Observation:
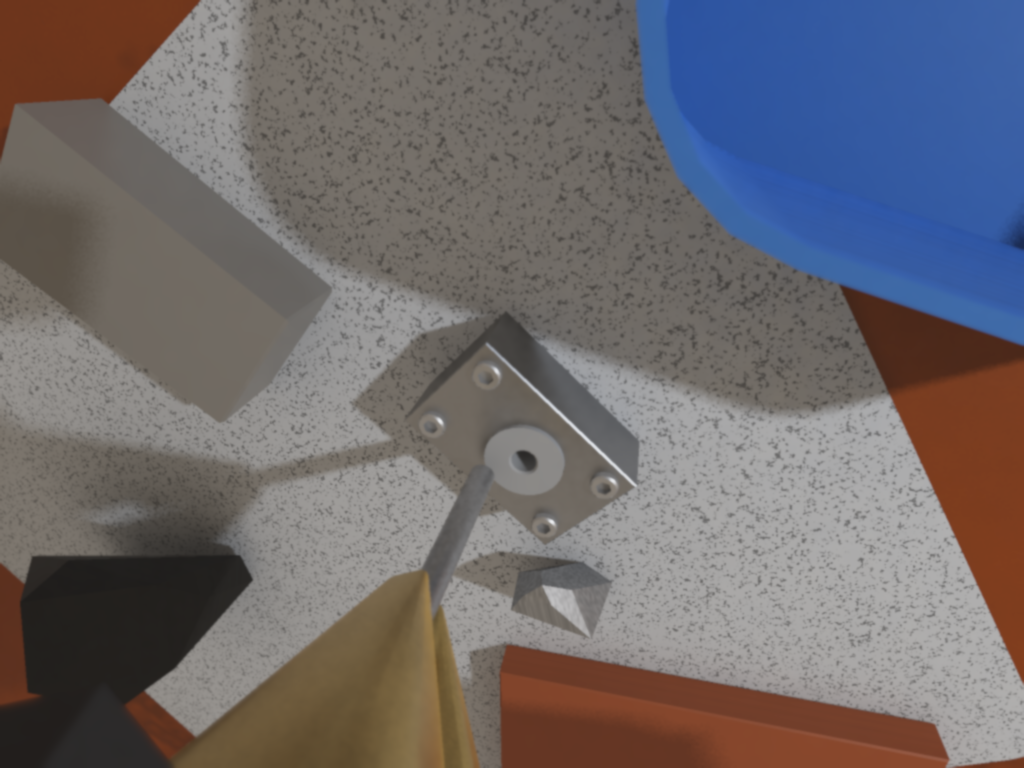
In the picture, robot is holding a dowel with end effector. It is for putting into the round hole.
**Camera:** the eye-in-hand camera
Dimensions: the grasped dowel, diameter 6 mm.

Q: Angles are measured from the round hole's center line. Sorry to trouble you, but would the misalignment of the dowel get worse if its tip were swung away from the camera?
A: Yes
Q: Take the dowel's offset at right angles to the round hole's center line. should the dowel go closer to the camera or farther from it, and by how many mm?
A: closer to the camera, 4.9 mm
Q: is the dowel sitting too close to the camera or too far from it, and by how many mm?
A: too far from the camera, 4.9 mm
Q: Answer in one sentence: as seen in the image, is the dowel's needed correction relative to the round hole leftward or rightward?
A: Its needed correction is rightward.
